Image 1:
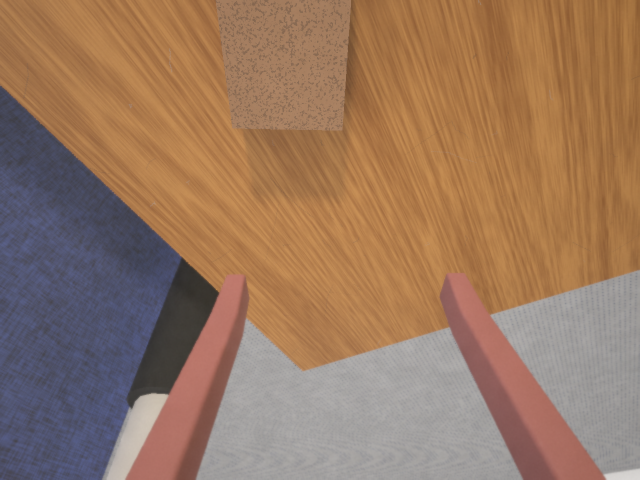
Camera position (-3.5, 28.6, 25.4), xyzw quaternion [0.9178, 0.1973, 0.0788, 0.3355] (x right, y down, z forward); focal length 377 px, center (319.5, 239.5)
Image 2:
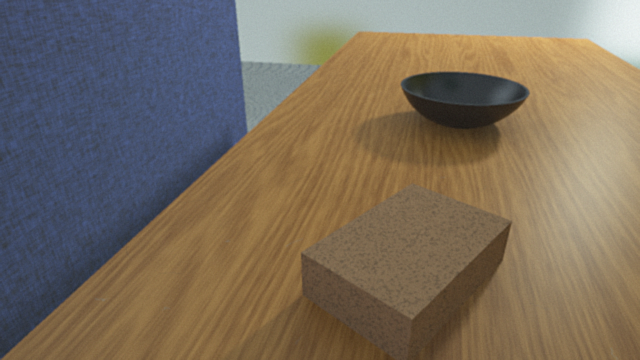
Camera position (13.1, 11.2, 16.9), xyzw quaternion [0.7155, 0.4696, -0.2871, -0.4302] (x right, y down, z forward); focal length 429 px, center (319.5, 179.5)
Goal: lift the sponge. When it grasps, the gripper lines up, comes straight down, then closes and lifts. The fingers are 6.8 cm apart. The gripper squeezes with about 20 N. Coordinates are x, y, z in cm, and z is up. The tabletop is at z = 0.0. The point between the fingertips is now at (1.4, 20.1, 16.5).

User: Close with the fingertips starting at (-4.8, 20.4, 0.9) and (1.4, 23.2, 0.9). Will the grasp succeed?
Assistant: No
